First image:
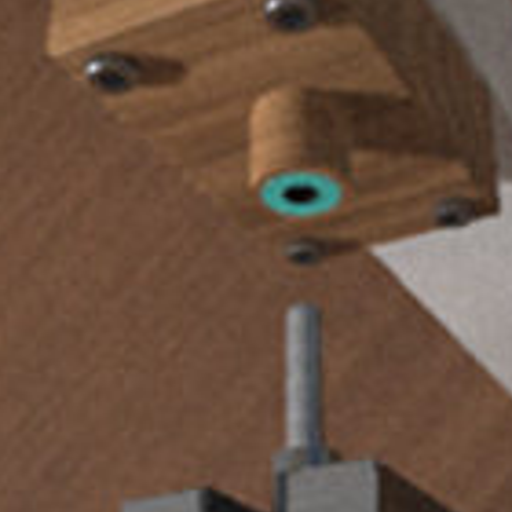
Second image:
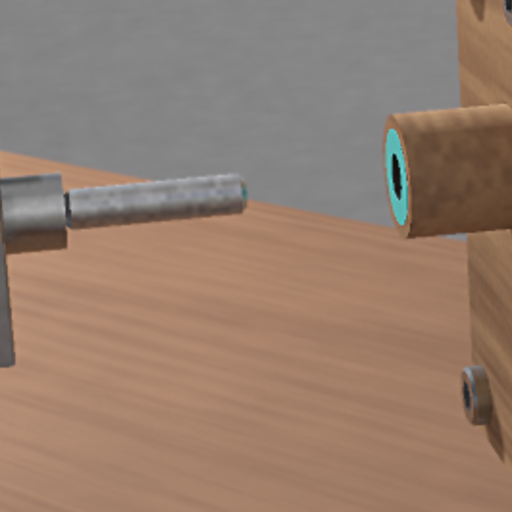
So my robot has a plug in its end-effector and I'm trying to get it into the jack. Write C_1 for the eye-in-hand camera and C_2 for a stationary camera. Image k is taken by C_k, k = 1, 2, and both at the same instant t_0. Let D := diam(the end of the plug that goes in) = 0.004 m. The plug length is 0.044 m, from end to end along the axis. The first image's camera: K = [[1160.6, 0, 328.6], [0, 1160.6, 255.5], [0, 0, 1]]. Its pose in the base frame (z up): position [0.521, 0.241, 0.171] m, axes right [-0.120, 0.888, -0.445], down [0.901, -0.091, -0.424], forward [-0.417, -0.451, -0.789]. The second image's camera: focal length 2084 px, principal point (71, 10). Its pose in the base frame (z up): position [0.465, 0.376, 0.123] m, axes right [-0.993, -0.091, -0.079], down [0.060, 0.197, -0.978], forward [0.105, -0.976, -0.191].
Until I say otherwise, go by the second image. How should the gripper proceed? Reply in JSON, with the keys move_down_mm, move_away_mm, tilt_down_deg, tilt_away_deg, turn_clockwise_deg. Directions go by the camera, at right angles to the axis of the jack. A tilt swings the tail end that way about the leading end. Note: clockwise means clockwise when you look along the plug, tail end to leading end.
{"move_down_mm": -0.2, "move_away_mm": 0.2, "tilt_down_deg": 0, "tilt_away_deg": 0, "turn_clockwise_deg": 0}
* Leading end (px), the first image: (304, 307)
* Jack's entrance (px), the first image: (301, 194)
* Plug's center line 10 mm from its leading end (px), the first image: (305, 388)
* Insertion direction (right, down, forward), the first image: [-0.02, -0.88, 0.48]
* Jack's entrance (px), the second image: (396, 176)
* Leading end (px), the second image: (245, 193)
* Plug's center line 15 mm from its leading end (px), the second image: (94, 207)
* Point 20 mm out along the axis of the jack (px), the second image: (196, 195)
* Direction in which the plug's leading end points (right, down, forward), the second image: [0.99, -0.09, 0.05]
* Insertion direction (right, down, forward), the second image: [0.99, -0.09, 0.05]
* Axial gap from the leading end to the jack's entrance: 15.2 mm
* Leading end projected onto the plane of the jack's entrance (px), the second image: (397, 178)
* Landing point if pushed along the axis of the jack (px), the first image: (303, 194)
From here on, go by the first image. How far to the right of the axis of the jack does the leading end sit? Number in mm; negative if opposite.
0.3
